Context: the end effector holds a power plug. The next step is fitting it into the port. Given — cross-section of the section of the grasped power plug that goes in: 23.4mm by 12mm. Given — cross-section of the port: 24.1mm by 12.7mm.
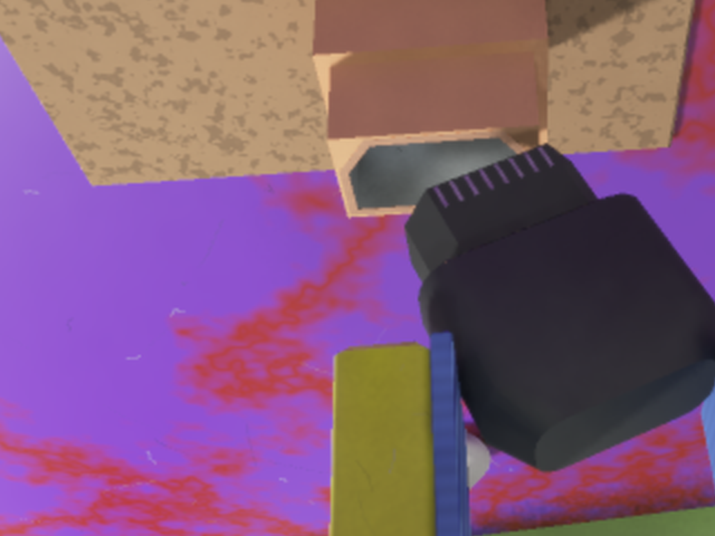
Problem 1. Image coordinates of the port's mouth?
[438, 173]
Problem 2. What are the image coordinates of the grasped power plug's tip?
[488, 198]
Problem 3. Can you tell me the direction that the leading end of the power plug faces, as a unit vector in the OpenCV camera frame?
[-0.41, -0.77, 0.49]
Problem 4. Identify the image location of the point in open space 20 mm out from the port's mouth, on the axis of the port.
[440, 297]
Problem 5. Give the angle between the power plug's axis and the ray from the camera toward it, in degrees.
51°
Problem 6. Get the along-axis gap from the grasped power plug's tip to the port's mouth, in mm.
8.1 mm
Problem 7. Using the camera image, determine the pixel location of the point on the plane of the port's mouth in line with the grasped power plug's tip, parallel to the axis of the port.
[486, 149]
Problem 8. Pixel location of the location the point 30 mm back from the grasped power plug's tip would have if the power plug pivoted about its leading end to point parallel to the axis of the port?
[499, 406]
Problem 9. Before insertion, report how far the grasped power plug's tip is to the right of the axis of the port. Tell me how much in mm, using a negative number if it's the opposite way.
6.5
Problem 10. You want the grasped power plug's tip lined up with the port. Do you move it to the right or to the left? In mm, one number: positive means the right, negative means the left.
-6.5
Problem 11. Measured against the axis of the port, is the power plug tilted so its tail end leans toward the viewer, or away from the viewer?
Toward
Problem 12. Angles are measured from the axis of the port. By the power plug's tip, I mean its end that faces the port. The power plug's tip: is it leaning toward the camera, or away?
away
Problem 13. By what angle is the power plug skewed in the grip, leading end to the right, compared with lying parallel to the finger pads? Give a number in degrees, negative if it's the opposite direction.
-22
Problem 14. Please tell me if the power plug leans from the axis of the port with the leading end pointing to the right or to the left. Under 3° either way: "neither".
Left
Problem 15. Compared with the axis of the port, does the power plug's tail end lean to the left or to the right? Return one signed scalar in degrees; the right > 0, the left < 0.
23
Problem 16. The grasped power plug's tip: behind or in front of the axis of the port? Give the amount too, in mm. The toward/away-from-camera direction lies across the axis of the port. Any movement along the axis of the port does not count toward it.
In front, 4.4 mm
